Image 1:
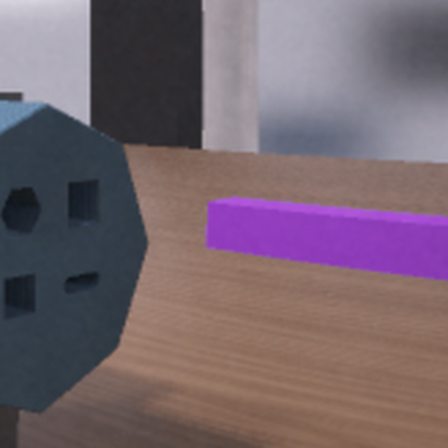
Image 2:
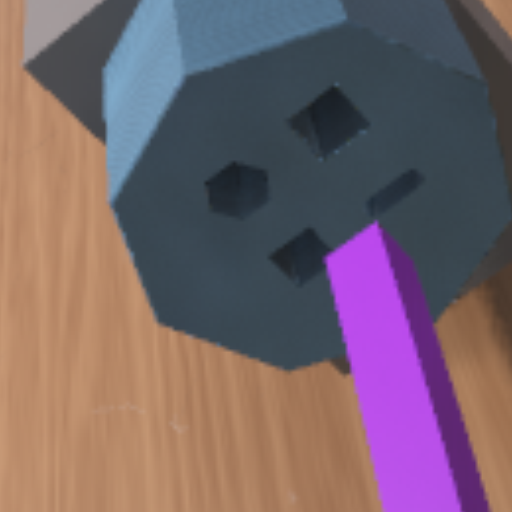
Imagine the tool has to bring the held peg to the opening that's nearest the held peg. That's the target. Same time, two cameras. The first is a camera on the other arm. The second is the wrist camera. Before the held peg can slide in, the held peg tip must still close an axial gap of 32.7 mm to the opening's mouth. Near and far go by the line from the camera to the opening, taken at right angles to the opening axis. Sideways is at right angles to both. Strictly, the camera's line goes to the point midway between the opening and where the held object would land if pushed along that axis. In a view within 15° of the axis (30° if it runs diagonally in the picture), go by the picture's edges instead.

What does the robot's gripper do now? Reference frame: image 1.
It's lined up and straight, so guide it straight in.
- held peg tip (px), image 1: (219, 221)
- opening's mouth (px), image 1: (84, 203)
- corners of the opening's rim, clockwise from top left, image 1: (68, 183), (99, 179), (98, 222), (68, 227)
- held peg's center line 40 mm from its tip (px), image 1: (432, 246)
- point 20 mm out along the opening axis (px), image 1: (162, 214)
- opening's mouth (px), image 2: (328, 123)
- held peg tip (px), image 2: (368, 257)
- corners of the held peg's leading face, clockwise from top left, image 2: (324, 257), (376, 220), (412, 258), (361, 294)
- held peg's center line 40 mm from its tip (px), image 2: (431, 486)
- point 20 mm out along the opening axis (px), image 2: (351, 201)
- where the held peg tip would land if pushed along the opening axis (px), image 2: (329, 123)
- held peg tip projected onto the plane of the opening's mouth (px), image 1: (84, 203)
